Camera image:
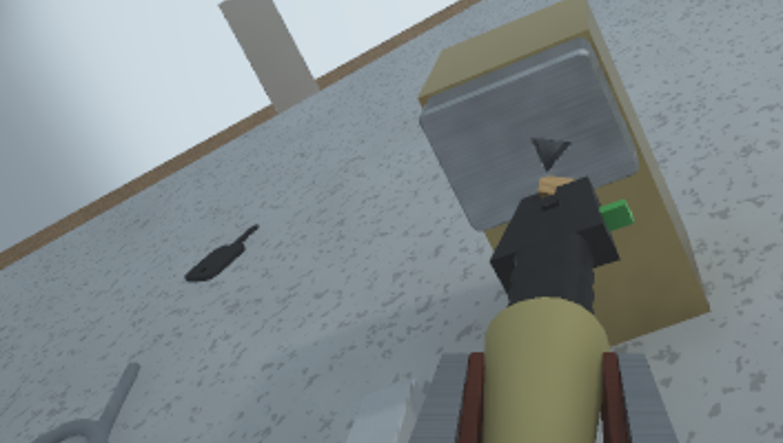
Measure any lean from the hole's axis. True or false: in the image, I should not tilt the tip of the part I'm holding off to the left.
False

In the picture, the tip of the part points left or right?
right

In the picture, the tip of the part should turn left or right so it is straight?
left

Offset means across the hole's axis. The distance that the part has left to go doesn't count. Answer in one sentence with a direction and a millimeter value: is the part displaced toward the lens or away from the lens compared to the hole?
It is displaced 4 mm toward the lens.

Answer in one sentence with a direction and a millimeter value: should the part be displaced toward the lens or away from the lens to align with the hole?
It should be displaced 4 mm away from the lens.

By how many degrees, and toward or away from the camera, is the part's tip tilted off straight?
5 degrees, toward the camera.

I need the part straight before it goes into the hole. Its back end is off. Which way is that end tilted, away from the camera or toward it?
Away from the camera.

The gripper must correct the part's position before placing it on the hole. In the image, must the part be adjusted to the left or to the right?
To the left

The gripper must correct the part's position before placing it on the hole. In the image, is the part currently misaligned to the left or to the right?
To the right
